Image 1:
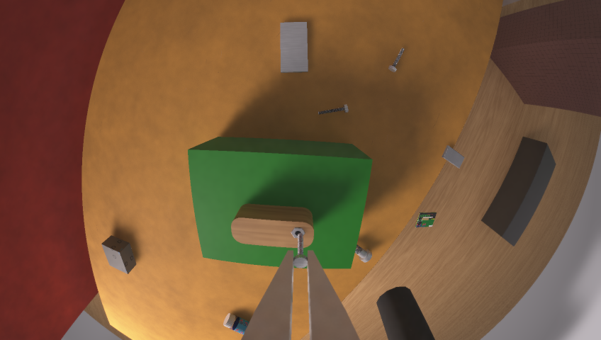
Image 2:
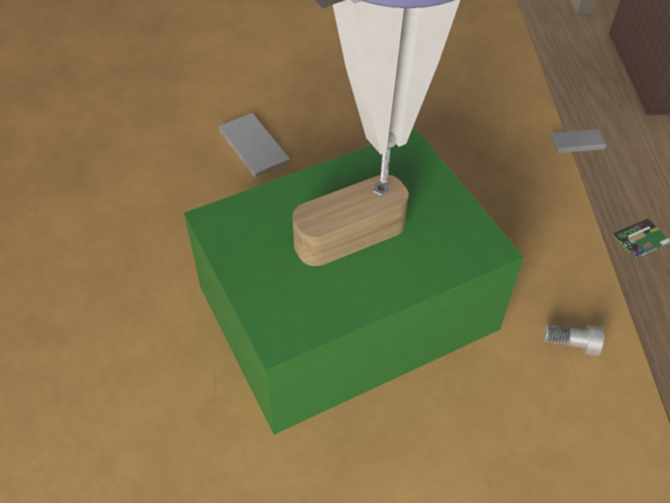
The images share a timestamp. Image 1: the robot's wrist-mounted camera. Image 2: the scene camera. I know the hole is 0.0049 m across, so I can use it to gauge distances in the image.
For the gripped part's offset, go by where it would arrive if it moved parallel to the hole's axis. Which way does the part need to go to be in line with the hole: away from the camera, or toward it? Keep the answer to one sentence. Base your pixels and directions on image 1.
It needs to go away from the camera.

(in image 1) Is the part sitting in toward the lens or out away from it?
in

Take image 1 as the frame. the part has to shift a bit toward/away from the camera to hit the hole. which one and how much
away, 1.2 mm

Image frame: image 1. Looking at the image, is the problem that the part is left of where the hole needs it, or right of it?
It's right of it.

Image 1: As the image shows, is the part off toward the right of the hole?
Yes
